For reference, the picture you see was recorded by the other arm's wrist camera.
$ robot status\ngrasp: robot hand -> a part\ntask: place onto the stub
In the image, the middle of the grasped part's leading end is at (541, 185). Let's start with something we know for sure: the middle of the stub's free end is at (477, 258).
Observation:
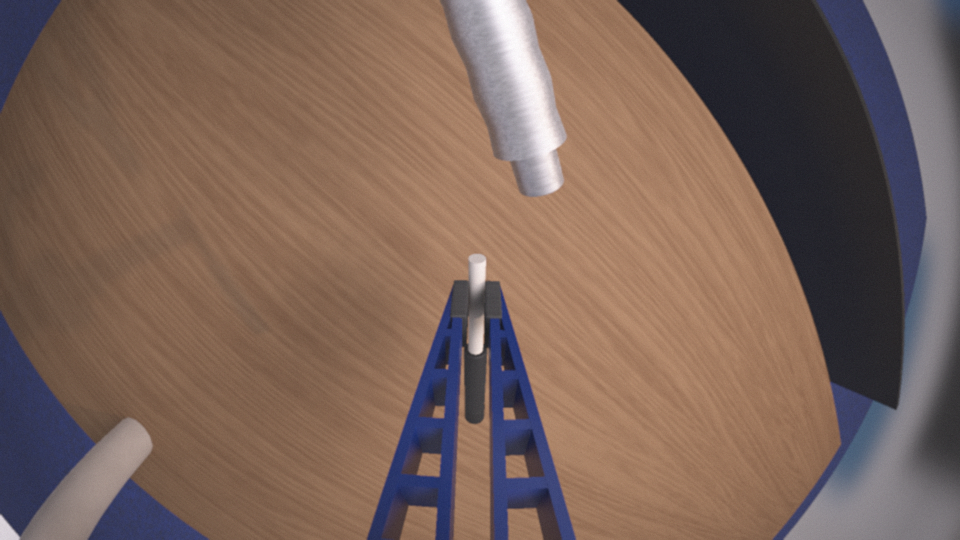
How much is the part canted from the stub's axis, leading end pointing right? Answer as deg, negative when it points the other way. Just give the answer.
20
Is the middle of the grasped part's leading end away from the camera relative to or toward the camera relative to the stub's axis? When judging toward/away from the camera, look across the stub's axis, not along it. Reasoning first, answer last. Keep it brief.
Leading end at (541, 185), stub at (477, 258)
Gap along the axis ≈ 39.3 mm
Pushed straight on, it lands at (527, 302)
Its miss has a component of 40.0 px toward the camera
Scale that way ≈ 1.72 px/mm
Offset = 40.0 / 1.72 = 23.3 mm
Answer: Toward
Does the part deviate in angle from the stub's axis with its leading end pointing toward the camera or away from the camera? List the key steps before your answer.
If it were straight, the part would be seen about 69° from end-on
It's seen about 64° from end-on
Its tail end leans 69 - 64 = 5° toward the camera, so its leading end points away from the camera
Answer: Away
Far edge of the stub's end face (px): (478, 253)
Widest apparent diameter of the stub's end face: 18 px
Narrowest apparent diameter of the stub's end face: 10 px
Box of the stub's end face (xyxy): [468, 253, 485, 263]
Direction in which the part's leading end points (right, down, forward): [0.32, 0.75, 0.58]
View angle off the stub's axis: 57°
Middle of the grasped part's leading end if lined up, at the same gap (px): (479, 155)
